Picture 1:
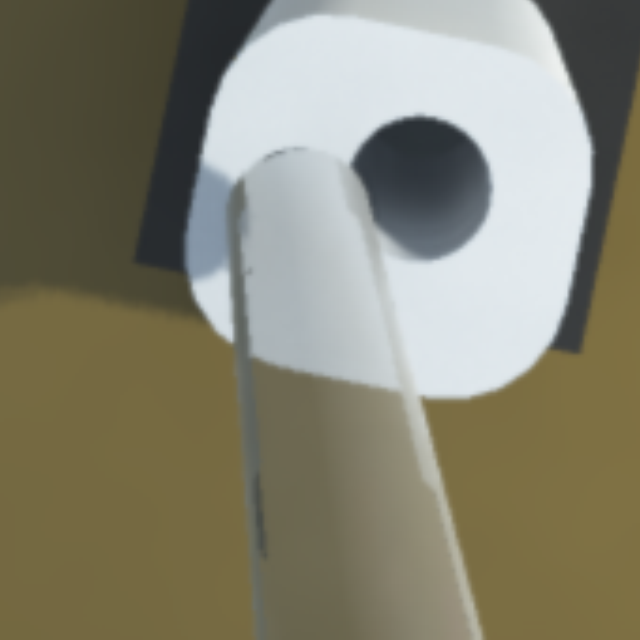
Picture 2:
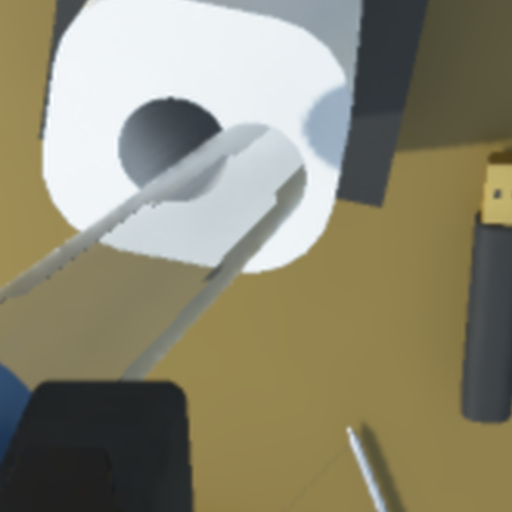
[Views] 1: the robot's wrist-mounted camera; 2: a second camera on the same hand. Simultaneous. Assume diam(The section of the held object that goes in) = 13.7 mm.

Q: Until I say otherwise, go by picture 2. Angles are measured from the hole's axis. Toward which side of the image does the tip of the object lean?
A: Right
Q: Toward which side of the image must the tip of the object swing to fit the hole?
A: Left
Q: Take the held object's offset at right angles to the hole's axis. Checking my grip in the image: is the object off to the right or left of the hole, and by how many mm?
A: Right, 10.9 mm
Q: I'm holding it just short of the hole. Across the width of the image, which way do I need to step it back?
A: To the left.
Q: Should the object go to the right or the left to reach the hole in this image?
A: The left
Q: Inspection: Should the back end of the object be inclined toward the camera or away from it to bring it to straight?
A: The back end should be inclined 5.8° away from the camera.
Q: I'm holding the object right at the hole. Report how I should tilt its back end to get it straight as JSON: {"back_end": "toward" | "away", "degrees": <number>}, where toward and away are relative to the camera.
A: {"back_end": "away", "degrees": 5.8}
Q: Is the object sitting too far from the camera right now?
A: No
